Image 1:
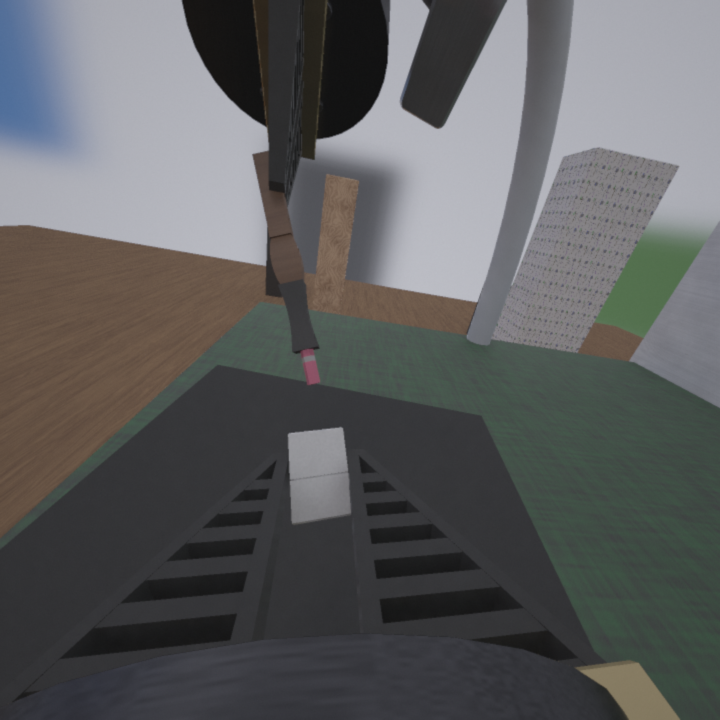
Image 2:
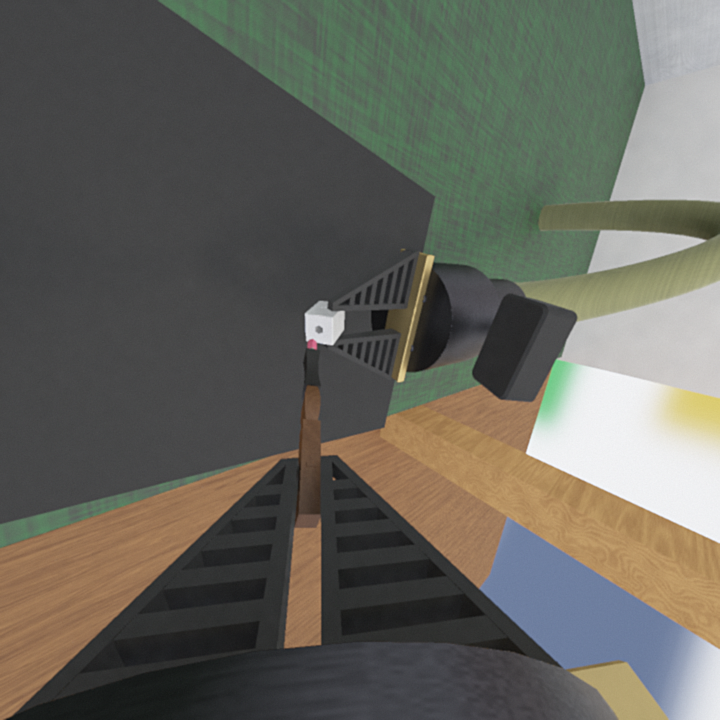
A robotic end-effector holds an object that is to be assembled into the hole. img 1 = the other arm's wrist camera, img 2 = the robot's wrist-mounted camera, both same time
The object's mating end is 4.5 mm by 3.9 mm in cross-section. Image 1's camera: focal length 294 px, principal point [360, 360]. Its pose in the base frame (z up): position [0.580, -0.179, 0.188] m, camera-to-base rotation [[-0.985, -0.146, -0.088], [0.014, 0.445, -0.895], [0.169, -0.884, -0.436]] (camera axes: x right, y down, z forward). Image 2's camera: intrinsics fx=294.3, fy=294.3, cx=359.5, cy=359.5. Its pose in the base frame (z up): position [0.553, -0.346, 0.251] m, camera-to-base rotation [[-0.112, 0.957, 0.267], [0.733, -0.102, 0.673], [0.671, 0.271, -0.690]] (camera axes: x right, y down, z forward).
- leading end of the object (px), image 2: [311, 342]
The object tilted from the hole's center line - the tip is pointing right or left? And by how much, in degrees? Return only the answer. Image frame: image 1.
right, 7.3°
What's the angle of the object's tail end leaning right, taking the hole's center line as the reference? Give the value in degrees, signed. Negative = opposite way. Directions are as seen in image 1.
-7.3
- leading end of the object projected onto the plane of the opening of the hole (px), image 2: [323, 329]
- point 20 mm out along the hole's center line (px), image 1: [310, 379]
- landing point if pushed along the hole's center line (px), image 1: [318, 433]
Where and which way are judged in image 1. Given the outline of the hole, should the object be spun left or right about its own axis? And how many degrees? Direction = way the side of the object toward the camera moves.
Unclear from this view: probably between 9.0° right and 38.0° right. I'd look again from closer, or from another side.
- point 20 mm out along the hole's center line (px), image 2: [304, 345]
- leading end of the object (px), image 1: [313, 383]
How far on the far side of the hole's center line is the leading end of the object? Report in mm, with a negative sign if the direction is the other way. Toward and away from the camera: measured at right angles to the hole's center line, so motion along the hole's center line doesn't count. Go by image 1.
-2.5
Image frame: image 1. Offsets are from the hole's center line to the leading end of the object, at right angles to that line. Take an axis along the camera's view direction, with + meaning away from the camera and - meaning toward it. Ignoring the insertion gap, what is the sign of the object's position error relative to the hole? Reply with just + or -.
-
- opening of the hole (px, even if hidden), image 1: [315, 435]
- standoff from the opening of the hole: 17.1 mm
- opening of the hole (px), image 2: [318, 329]
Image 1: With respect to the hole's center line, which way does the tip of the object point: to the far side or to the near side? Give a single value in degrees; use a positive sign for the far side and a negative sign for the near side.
+20.1
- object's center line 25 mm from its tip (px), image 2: [311, 375]
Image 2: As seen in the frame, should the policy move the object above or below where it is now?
Below
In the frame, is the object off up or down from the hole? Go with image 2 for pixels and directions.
up
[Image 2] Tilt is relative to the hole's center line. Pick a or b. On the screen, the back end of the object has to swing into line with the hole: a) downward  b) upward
b
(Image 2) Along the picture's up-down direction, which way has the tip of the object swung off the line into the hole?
Upward
